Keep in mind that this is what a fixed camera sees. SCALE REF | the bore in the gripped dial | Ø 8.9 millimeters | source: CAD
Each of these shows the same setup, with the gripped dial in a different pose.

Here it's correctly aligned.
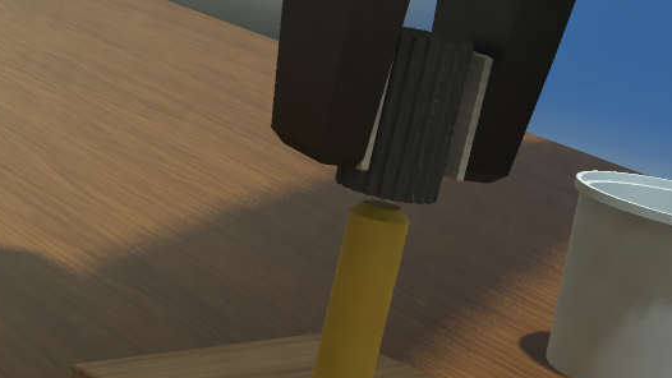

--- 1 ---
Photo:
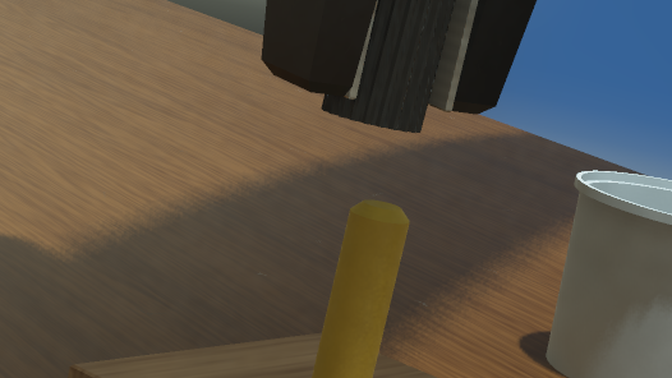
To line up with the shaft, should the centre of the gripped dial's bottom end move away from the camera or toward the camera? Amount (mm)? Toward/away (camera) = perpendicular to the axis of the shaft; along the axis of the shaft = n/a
toward, 6.3 mm

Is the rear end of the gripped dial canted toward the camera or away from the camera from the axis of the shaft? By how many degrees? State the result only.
away, 2.8°
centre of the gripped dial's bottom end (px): (370, 120)
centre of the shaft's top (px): (382, 204)
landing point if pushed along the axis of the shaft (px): (354, 191)
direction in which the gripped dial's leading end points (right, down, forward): [-0.21, 0.95, 0.24]

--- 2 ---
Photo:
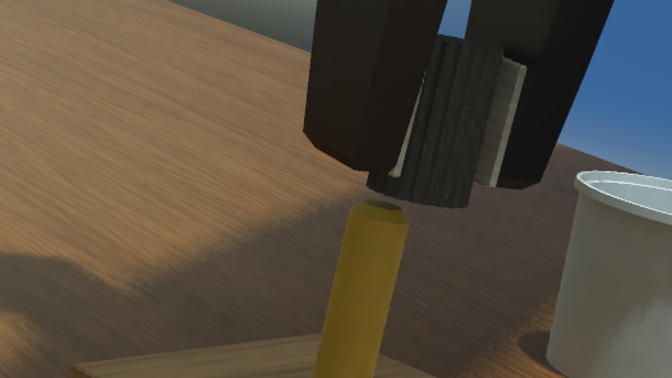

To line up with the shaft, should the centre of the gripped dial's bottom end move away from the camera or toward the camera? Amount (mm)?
toward, 2.2 mm

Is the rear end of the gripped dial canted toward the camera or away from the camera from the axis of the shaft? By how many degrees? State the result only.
away, 1.0°
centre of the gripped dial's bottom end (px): (416, 195)
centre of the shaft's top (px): (382, 204)
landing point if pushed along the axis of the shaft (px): (413, 208)
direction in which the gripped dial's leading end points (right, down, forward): [-0.17, 0.95, 0.27]

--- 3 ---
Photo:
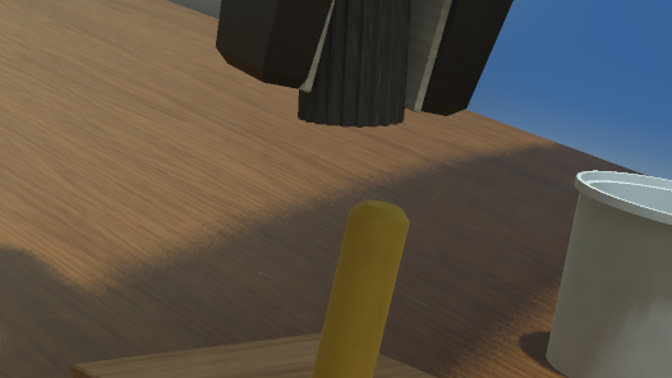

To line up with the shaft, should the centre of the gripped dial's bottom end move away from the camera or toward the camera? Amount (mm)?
away, 3.0 mm
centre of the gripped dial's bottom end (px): (350, 118)
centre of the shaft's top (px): (382, 204)
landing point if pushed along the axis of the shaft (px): (332, 198)
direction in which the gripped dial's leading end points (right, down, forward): [-0.01, 0.96, 0.28]

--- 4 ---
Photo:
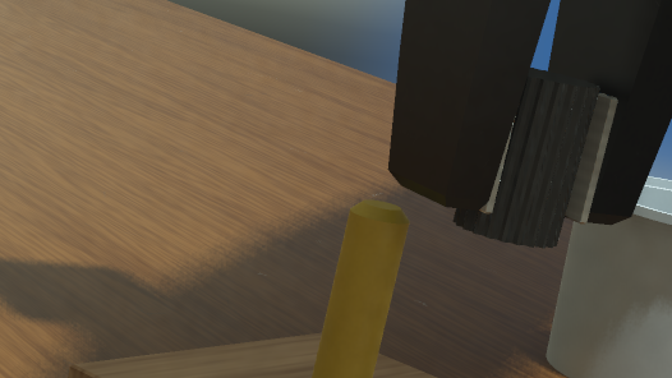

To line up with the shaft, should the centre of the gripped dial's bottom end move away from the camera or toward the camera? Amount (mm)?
away, 1.5 mm

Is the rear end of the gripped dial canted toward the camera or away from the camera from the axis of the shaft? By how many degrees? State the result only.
away, 0.2°
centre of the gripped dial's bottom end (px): (504, 232)
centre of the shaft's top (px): (382, 204)
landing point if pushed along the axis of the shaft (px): (504, 234)
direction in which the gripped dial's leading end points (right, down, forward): [-0.19, 0.94, 0.28]

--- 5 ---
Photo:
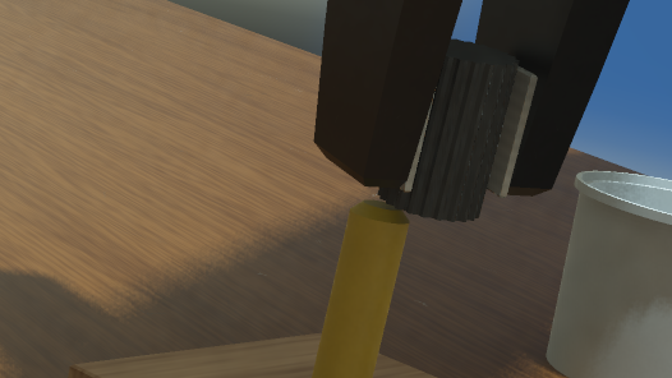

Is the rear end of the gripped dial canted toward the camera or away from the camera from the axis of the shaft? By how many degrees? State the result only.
toward, 5.5°
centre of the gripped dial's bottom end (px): (428, 204)
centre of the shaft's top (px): (382, 204)
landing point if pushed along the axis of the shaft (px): (426, 213)
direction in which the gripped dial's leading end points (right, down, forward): [-0.16, 0.91, 0.37]
